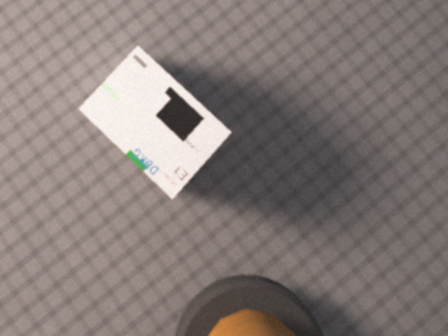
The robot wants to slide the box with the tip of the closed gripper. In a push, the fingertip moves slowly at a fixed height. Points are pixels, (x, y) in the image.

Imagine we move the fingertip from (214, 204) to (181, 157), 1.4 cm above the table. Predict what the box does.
It slides along with almost no turn.
